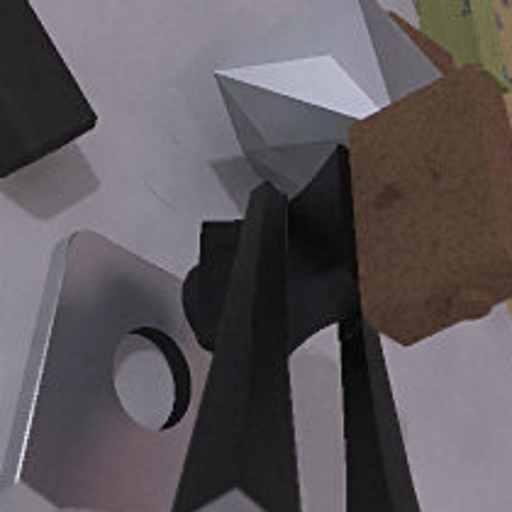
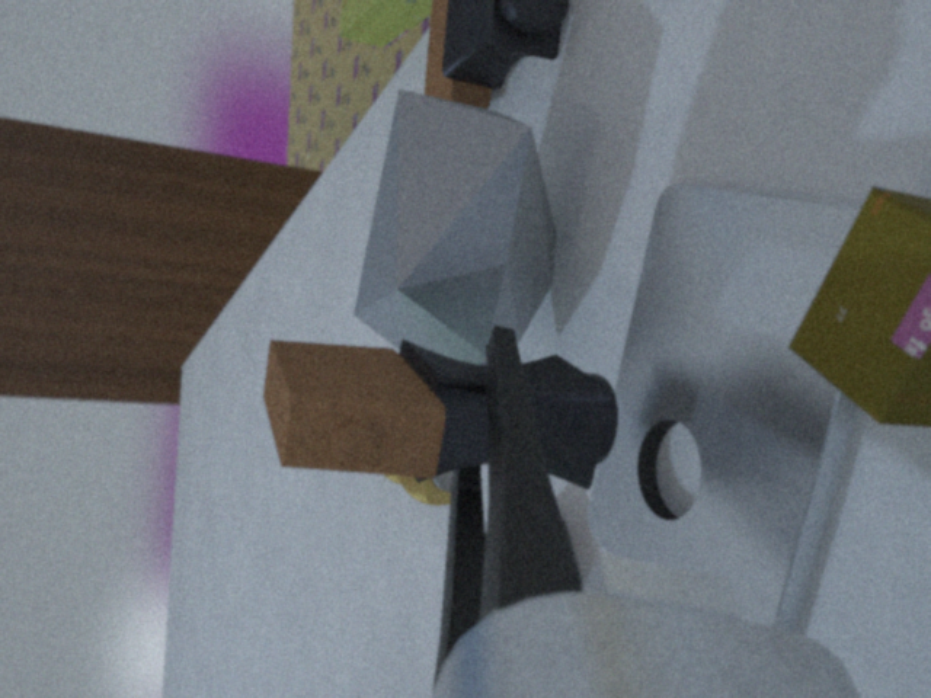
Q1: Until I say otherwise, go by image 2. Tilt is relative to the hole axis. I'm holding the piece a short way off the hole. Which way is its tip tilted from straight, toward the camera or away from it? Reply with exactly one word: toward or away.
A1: toward

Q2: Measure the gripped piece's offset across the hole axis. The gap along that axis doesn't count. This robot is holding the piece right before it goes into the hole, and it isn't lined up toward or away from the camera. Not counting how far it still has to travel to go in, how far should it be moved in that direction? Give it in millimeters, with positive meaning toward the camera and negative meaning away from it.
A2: +13.8 mm

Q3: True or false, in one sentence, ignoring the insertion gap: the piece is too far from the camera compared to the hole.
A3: True, it is too far from the camera.

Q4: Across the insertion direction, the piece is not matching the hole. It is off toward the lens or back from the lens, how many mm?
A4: Back from the lens, 13.8 mm.

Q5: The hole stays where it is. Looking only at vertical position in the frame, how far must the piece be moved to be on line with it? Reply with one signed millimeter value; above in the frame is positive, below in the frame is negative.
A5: -11.5 mm

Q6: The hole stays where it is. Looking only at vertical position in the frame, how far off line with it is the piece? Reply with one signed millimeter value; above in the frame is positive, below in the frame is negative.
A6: +11.5 mm

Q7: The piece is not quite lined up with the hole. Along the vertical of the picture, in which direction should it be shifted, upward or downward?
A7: Downward
